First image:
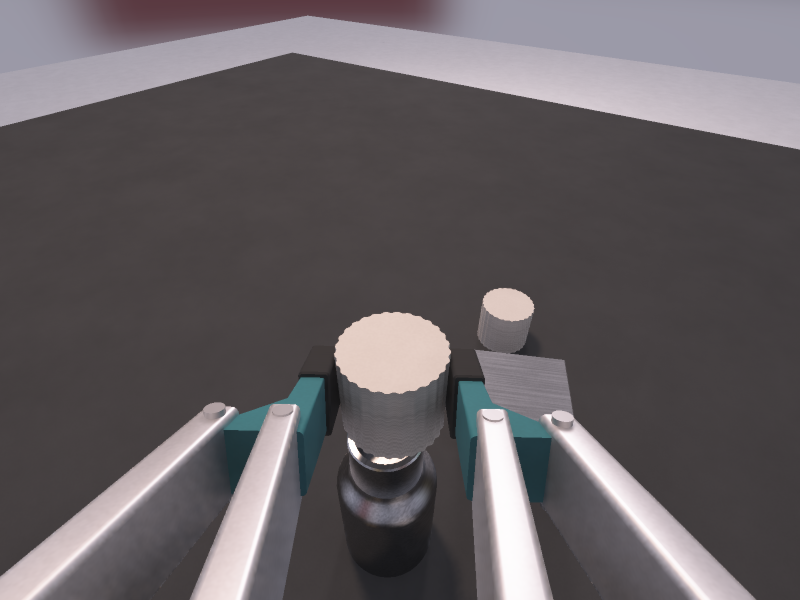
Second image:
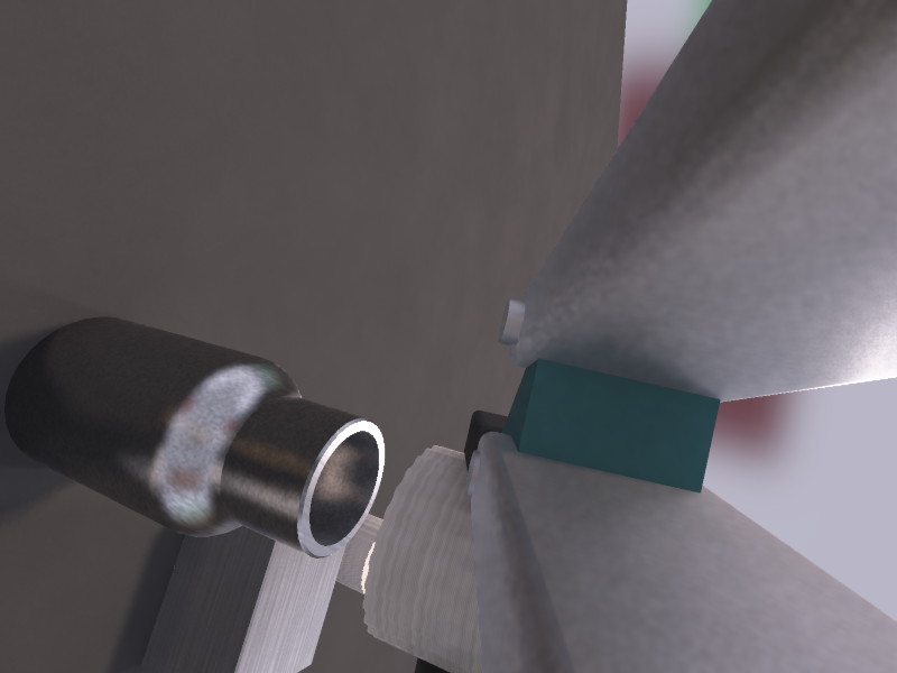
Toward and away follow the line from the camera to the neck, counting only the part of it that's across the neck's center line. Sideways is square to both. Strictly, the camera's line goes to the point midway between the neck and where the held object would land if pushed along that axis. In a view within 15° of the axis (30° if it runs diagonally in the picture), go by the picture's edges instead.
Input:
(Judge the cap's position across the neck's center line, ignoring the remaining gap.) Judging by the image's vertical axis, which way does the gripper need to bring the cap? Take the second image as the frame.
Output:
Up

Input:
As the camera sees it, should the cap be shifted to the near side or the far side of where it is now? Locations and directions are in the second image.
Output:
the far side

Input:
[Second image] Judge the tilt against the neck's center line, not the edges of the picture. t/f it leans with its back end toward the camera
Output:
false

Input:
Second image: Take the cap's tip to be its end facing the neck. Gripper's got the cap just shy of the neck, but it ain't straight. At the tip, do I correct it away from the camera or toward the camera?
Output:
Away
